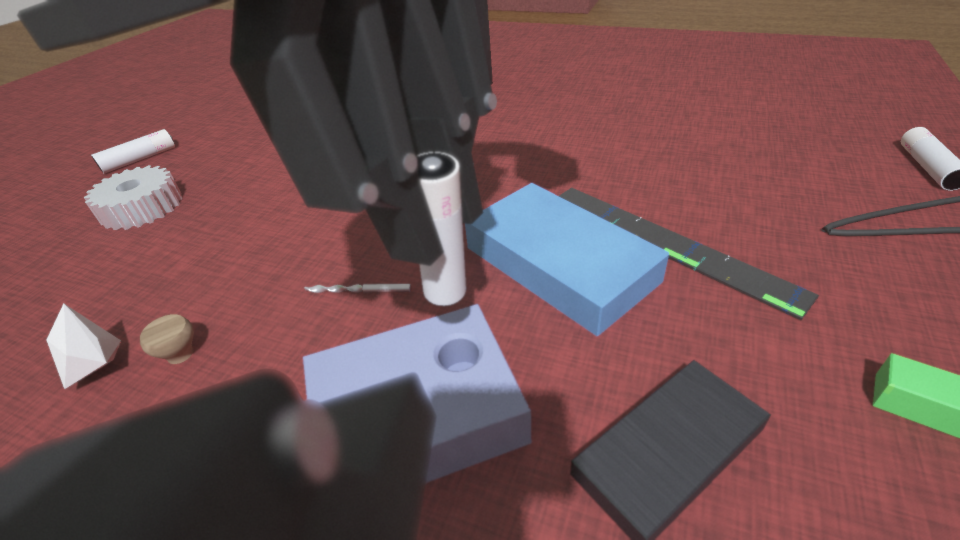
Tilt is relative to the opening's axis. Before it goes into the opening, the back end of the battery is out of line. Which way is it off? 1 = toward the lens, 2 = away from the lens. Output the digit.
1
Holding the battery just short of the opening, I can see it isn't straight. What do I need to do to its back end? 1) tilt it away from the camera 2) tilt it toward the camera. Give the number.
1
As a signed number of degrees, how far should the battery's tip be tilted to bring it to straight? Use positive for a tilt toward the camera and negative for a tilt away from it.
+5°
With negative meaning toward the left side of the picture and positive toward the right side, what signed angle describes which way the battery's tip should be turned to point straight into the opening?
+3°
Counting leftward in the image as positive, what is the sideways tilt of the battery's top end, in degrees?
-3°
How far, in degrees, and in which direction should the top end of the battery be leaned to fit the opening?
3° to the left
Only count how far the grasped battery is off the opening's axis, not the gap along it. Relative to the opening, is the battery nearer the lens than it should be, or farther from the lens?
Farther
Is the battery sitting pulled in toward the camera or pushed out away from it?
Pushed out away from the camera, 2.0 mm.
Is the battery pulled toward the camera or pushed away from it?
pushed
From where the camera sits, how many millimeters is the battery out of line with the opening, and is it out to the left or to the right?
1.1 mm, to the left
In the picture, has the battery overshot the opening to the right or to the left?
It has overshot to the left.
